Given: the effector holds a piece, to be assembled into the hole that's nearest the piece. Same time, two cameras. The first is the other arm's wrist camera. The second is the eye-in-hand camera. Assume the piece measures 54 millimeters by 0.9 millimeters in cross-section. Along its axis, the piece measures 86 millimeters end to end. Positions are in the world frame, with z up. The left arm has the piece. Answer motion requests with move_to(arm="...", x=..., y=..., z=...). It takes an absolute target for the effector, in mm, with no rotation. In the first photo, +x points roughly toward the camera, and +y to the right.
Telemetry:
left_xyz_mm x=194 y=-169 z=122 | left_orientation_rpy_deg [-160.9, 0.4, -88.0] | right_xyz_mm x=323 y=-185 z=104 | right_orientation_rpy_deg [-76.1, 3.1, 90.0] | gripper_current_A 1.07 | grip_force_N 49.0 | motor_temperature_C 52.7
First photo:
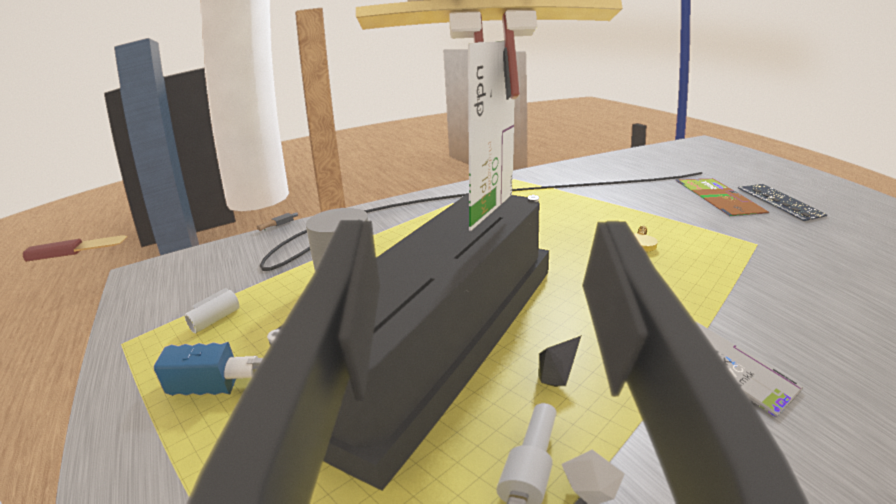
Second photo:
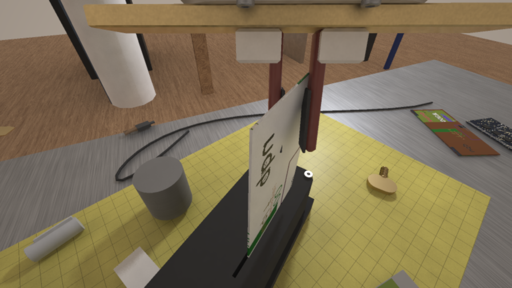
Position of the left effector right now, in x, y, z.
x=194 y=-169 z=122

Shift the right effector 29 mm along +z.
move_to(arm="right", x=323, y=-185, z=133)
